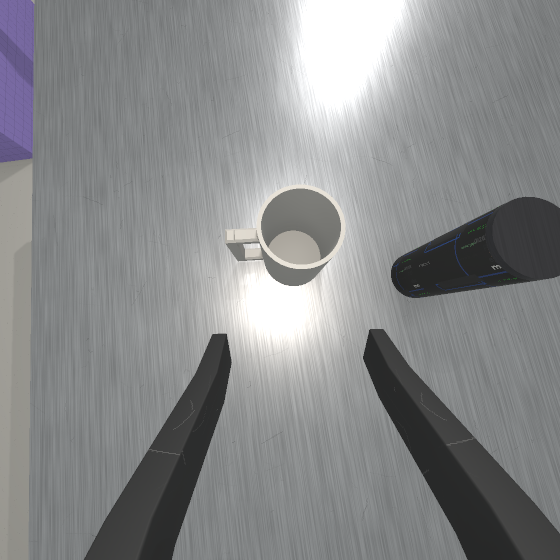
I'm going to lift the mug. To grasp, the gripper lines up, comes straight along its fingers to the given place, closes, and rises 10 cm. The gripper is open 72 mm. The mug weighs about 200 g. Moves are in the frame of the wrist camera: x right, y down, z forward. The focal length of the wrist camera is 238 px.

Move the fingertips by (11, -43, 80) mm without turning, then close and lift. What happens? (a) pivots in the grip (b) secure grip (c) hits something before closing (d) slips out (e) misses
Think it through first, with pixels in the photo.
Open fingertips: (262, 272) and (345, 270)
Their height above the table: 71 mm
Way in: clear.
The fingers overlap it by 18 mm from their tips.
They meet a corner or a slope.
That's too steep for friction to hold.
Answer: d

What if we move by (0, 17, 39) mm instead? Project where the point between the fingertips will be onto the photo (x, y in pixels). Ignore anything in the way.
(293, 355)

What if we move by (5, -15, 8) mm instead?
(306, 316)

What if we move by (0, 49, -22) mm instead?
(301, 474)

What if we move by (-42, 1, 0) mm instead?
(218, 348)

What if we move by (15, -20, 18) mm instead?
(320, 304)

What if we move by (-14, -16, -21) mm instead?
(268, 324)

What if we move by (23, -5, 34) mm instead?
(329, 325)

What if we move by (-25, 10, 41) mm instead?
(257, 344)
